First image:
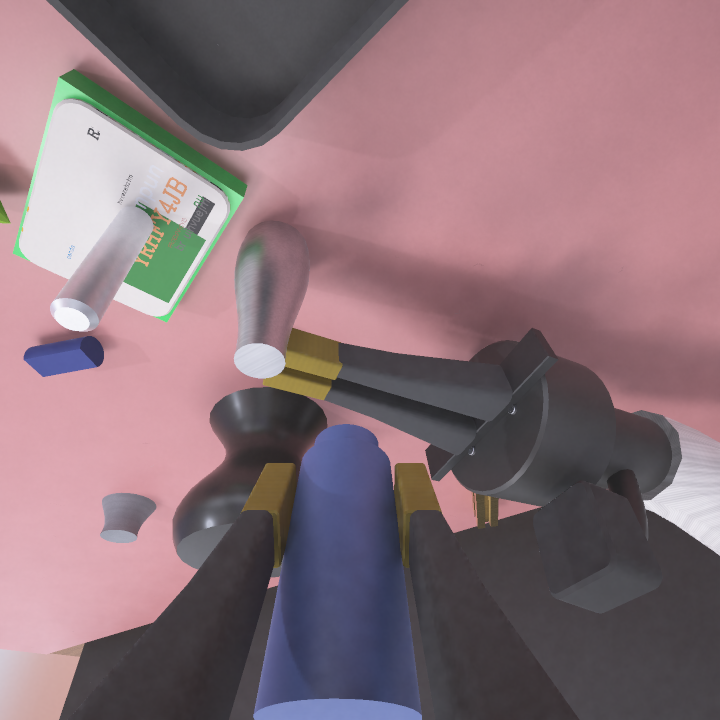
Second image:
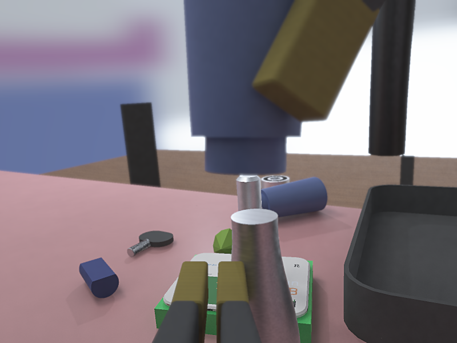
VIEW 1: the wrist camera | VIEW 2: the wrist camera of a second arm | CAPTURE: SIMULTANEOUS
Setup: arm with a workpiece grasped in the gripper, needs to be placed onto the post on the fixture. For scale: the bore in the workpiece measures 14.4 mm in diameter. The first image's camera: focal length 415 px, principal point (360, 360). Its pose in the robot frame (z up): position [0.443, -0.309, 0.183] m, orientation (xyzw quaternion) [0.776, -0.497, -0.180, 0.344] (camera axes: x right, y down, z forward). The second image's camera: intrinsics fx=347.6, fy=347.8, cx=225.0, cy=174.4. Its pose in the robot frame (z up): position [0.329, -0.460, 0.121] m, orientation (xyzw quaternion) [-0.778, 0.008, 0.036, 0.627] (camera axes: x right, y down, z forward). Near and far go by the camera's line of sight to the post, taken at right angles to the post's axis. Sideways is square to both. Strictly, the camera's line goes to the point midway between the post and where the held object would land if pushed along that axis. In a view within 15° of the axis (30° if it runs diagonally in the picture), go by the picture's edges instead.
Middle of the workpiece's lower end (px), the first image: (346, 444)
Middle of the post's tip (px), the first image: (72, 319)
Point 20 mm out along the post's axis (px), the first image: (41, 366)
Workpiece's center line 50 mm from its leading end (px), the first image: (341, 597)
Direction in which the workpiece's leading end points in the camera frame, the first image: [0.00, -0.64, 0.77]
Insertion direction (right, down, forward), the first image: [-0.06, -0.71, 0.70]
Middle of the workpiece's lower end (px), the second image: (245, 170)
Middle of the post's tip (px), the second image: (248, 175)
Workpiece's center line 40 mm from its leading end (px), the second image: (246, 20)
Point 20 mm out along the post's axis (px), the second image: (246, 139)
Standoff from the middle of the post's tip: 0.0220 m
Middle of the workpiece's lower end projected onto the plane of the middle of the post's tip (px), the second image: (249, 244)
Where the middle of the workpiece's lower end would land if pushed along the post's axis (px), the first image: (344, 396)
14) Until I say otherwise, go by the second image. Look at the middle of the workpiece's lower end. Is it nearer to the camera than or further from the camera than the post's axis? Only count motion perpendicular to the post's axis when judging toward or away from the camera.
Nearer
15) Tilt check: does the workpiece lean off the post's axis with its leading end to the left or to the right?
Left
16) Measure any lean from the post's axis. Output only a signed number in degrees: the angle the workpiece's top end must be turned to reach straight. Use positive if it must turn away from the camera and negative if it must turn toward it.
-6
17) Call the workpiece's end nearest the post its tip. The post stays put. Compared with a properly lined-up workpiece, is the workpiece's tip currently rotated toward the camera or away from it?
The tip is rotated 6° toward the camera.
